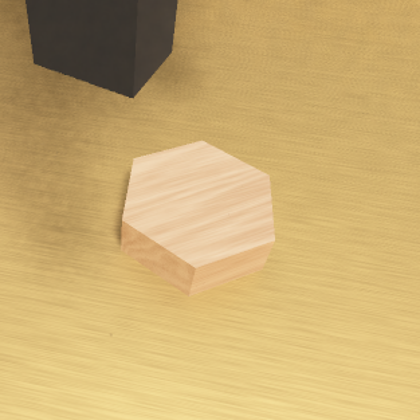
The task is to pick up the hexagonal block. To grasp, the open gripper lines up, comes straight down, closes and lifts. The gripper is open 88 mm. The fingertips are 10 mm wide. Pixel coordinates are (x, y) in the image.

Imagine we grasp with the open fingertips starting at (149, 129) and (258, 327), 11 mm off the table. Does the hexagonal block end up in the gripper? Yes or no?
Yes
